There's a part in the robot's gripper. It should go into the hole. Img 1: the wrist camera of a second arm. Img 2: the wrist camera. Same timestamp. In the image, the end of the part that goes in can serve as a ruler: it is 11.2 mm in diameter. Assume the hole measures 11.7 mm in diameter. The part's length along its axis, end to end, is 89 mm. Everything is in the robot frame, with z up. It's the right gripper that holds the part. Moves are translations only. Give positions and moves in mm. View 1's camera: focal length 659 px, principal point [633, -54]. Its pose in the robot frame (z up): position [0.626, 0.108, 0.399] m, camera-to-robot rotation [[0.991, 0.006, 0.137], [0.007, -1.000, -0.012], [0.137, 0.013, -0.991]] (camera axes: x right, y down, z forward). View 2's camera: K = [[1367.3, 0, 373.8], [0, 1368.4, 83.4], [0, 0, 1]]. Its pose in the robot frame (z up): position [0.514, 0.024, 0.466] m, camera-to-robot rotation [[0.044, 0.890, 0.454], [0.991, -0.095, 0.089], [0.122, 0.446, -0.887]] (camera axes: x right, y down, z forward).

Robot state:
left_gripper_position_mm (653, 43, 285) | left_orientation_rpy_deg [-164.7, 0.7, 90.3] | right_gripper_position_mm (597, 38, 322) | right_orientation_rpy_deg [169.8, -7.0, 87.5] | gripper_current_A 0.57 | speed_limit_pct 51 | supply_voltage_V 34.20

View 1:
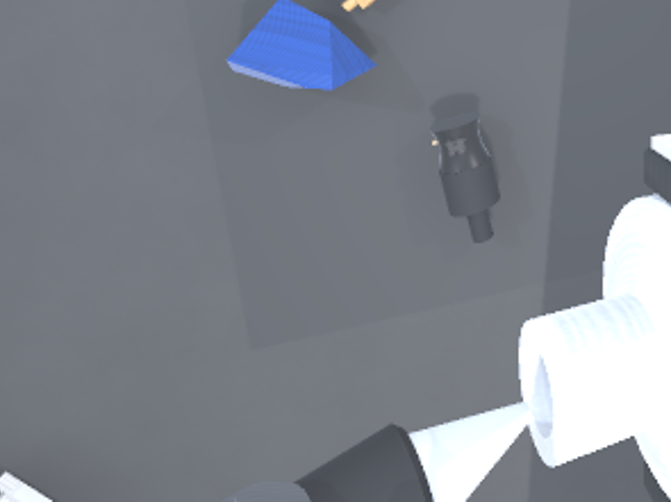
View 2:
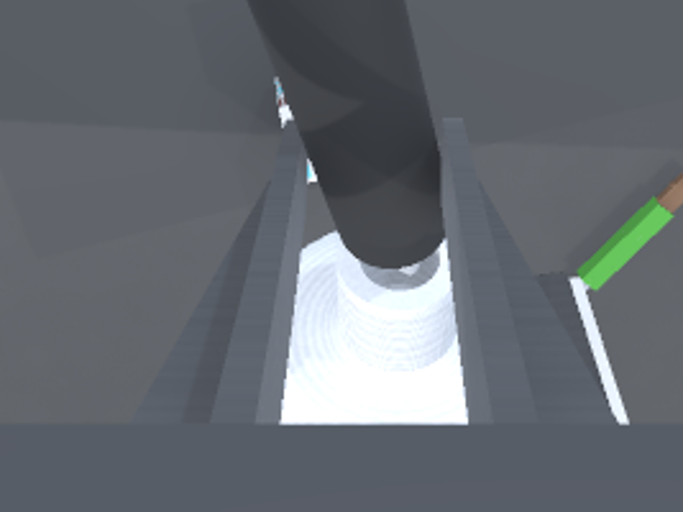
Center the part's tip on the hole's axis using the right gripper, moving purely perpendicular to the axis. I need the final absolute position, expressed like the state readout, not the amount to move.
(596, 37, 318)
